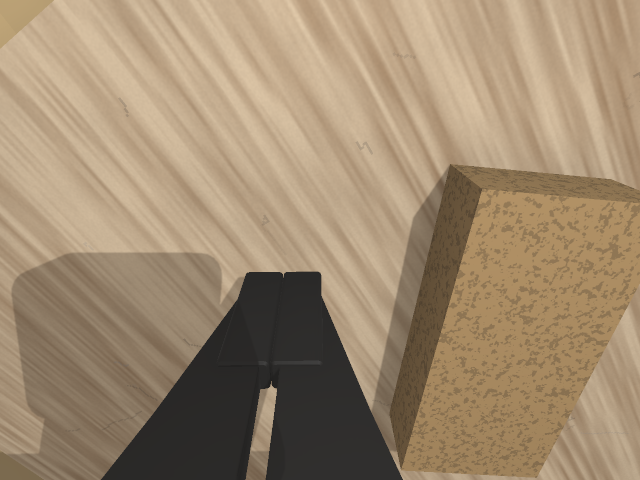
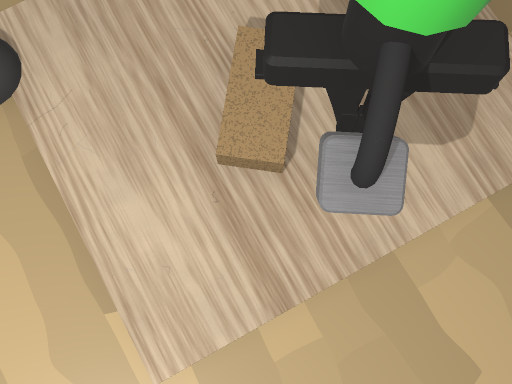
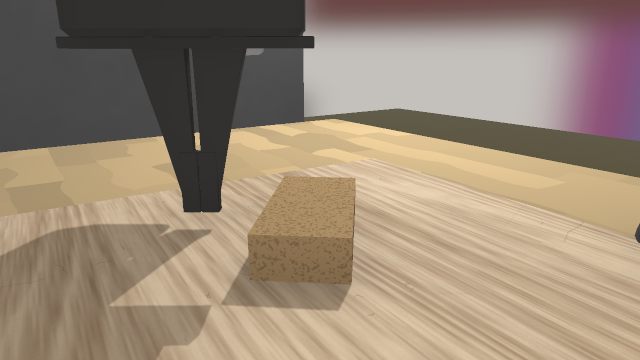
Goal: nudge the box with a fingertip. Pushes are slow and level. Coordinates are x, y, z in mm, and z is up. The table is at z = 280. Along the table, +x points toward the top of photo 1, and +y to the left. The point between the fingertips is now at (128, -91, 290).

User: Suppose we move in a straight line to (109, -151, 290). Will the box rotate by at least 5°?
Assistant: No.

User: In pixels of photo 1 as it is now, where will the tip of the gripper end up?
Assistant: (479, 333)

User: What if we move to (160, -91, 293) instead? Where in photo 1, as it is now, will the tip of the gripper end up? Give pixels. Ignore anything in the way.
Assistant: (277, 175)

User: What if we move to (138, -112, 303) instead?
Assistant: (363, 272)

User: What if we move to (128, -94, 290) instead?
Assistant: (296, 282)

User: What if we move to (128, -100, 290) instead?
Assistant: (317, 282)
